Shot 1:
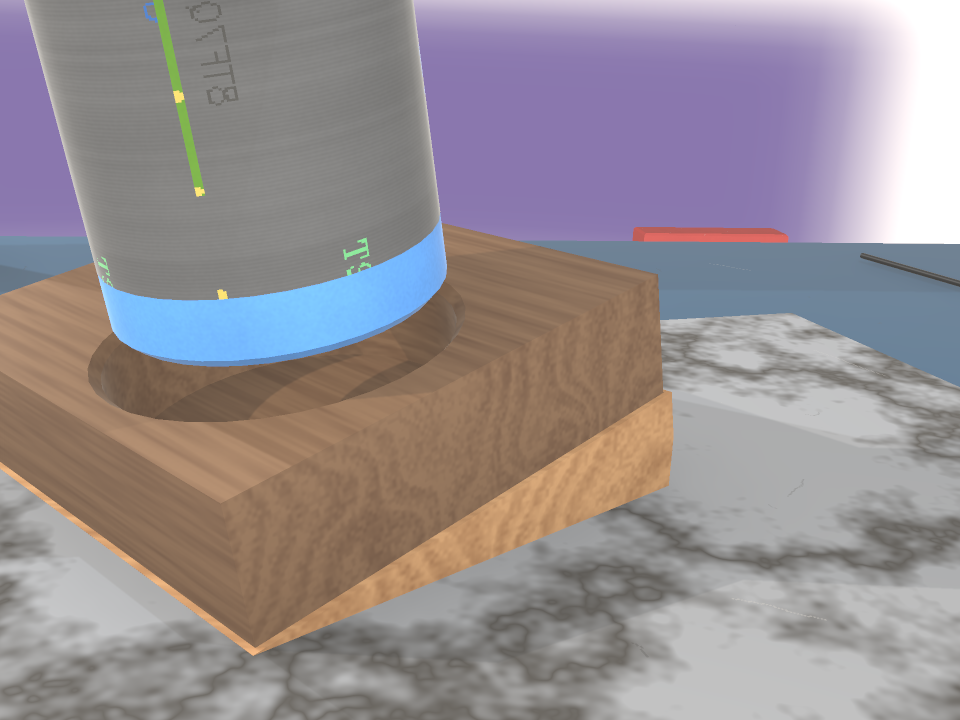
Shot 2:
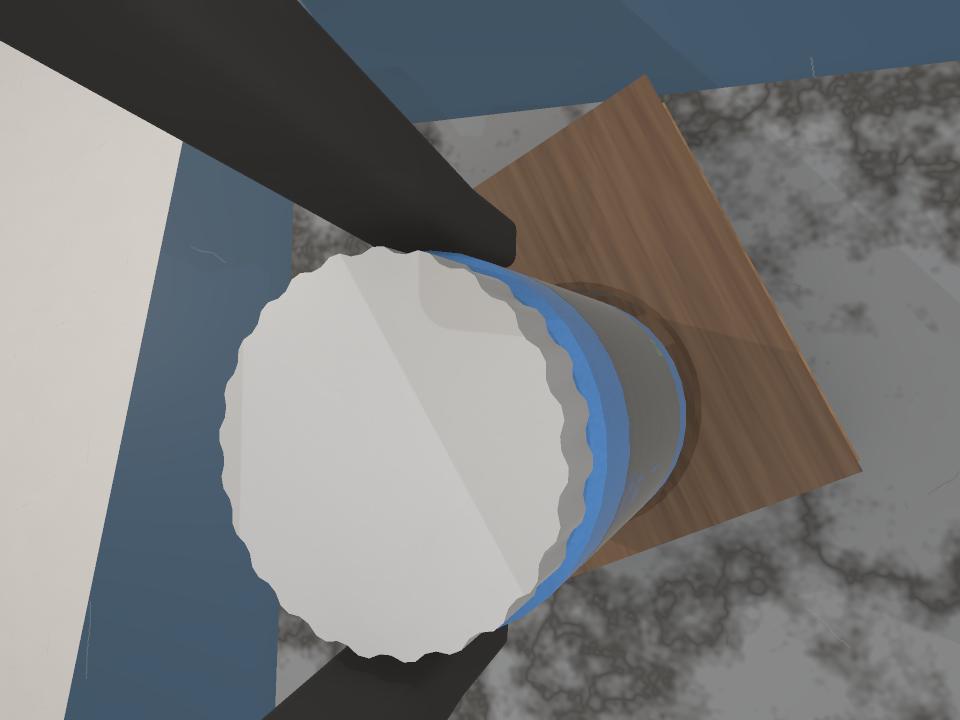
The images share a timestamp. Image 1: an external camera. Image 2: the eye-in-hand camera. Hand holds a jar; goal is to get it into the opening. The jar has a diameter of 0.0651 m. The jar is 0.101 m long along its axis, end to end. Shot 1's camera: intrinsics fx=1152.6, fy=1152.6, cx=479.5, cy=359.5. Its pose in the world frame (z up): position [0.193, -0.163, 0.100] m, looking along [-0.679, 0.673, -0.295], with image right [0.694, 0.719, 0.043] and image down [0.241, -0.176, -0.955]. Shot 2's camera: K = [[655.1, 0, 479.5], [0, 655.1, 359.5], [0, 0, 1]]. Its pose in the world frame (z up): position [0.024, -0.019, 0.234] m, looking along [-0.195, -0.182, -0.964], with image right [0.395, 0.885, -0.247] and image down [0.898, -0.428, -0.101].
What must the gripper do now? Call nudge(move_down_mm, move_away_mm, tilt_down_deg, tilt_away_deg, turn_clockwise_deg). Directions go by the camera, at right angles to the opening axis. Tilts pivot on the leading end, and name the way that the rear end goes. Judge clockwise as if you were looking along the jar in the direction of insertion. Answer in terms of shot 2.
nudge(-1.6, 1.6, 0, 0, 0)
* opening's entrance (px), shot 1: (279, 331)
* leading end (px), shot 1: (283, 297)
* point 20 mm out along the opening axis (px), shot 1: (260, 236)
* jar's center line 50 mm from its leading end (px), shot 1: (232, 37)
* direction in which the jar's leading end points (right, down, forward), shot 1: [0.11, 0.90, 0.43]
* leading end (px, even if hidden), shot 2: (570, 411)
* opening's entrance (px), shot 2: (571, 405)
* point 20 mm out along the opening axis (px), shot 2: (550, 409)
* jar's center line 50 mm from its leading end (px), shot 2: (502, 425)
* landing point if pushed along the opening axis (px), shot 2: (578, 409)
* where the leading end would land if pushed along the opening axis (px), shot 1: (289, 331)
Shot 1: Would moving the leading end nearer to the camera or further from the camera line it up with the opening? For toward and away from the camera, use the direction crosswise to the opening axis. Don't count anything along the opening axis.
further
